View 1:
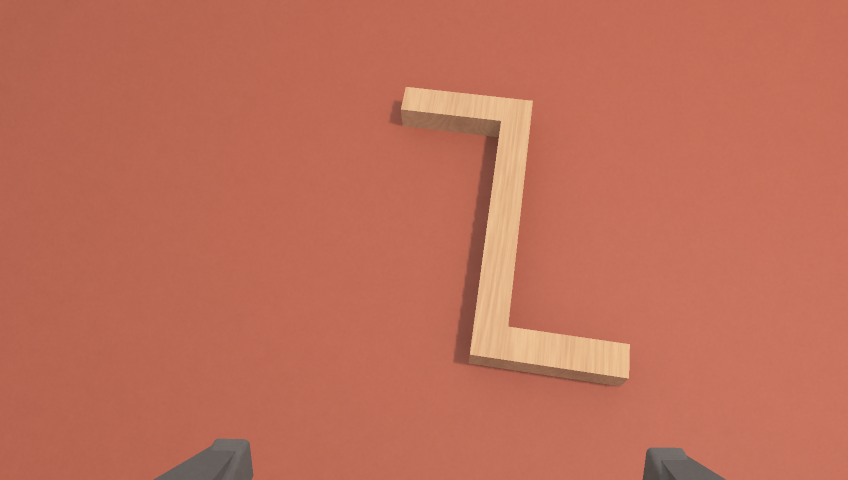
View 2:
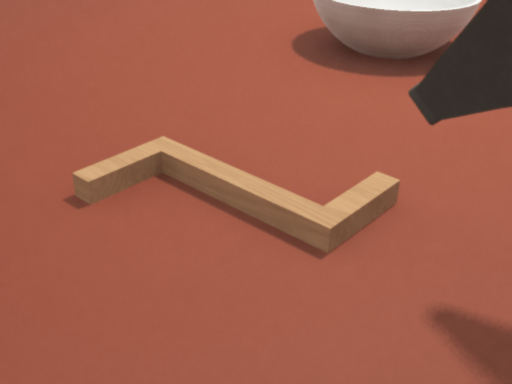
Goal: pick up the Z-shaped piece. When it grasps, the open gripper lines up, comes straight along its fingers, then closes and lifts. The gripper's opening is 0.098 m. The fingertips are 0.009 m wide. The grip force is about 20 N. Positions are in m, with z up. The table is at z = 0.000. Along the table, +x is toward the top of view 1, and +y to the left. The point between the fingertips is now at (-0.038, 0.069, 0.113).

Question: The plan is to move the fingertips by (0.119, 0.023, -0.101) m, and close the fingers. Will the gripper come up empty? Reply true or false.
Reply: true
